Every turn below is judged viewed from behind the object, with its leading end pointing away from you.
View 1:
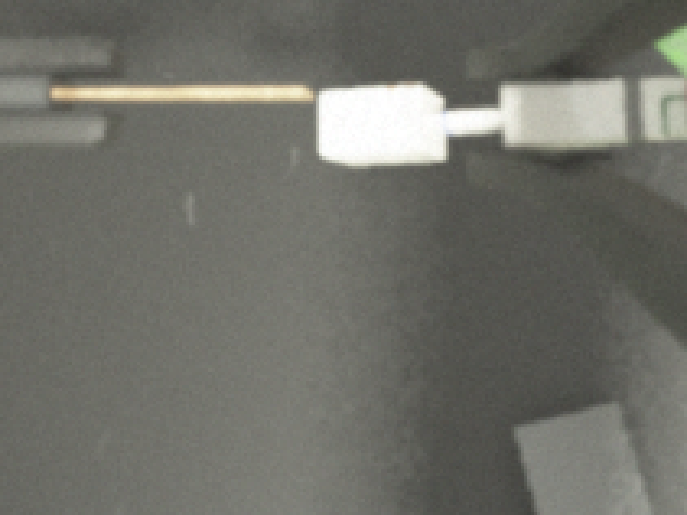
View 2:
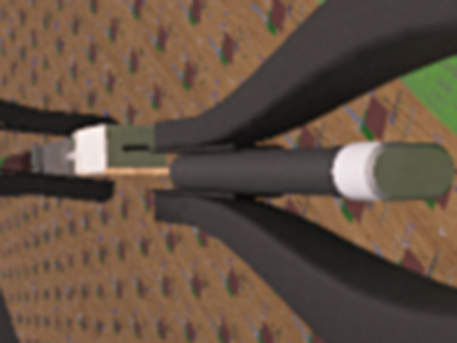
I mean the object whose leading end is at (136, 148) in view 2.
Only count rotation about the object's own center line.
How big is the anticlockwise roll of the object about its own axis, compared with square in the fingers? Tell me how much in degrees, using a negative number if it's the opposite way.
-8
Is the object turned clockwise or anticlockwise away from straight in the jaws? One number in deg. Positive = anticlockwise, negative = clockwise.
-8
